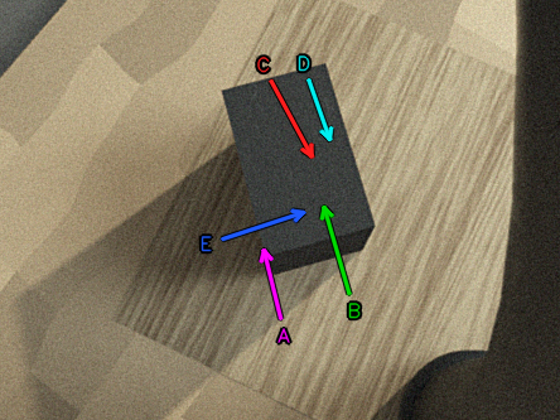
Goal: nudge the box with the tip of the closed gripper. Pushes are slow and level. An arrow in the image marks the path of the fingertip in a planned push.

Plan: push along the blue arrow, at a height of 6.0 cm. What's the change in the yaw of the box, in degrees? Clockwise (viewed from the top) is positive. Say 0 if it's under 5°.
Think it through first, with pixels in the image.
The push goes from (222, 239) to (303, 212).
In the image, it goes mostly right.
The center of mass is at (298, 177). Projected to the push's height, it's at (297, 169).
The push's line passes below the center of mass.
Pushing right, below the center of mass, turns it counterclockwise.
Answer: -31
